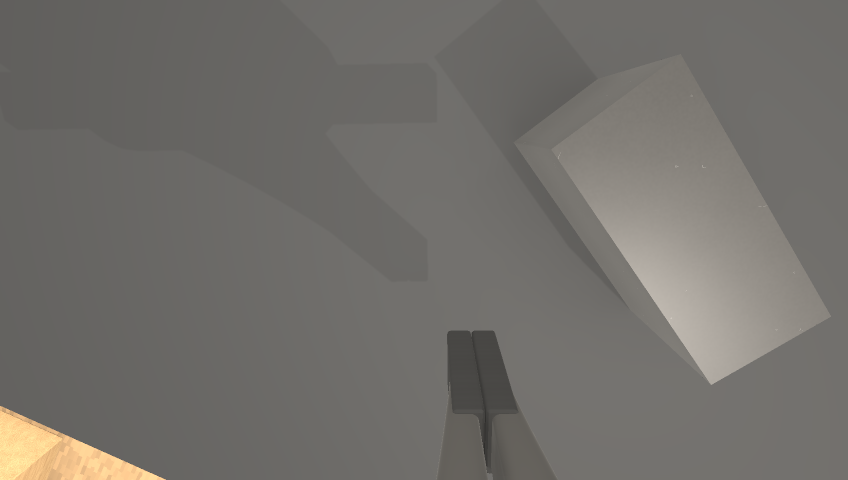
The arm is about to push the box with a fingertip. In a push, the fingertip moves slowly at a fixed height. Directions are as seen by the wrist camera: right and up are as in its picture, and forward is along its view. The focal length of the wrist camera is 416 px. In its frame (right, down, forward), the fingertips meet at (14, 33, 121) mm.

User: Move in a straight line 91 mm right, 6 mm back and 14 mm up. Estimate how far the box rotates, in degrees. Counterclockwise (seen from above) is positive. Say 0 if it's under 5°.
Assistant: 40

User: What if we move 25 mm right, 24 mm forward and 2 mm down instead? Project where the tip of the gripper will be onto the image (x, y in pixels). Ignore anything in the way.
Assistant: (534, 342)

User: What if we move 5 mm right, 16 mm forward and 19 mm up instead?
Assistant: (479, 282)

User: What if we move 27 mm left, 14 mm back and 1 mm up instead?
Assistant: (373, 364)

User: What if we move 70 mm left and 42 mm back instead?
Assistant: (129, 415)
